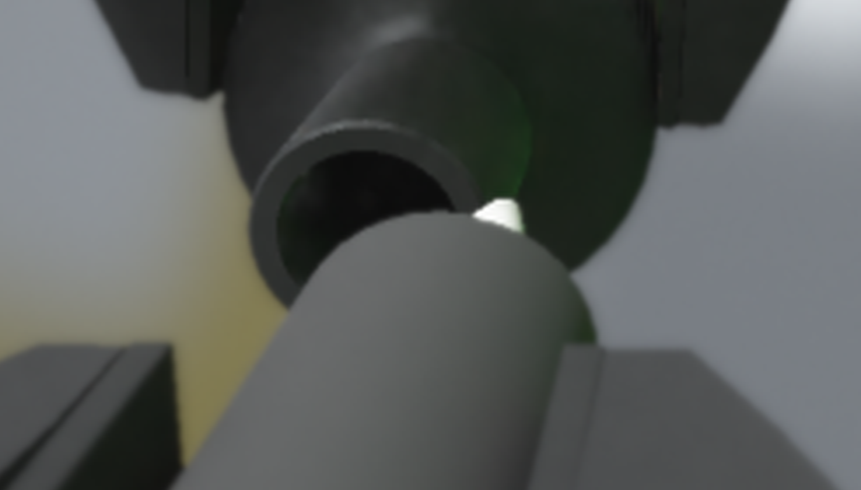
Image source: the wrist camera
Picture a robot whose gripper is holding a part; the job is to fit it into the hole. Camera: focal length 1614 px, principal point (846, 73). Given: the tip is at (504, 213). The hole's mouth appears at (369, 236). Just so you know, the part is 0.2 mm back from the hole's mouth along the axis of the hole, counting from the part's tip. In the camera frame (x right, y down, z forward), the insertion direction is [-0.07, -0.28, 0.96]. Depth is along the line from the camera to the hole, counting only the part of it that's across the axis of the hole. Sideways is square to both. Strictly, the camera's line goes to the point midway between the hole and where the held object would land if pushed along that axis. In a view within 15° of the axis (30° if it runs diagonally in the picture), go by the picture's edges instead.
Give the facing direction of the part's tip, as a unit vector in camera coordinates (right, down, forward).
[-0.06, -0.28, 0.96]

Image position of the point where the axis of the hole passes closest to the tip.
(368, 237)

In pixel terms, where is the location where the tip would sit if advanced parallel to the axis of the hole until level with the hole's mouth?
(504, 212)

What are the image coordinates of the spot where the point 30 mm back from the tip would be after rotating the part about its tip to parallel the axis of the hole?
(423, 422)

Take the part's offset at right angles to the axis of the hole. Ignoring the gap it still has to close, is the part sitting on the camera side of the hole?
Yes

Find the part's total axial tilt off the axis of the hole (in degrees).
0.4 deg
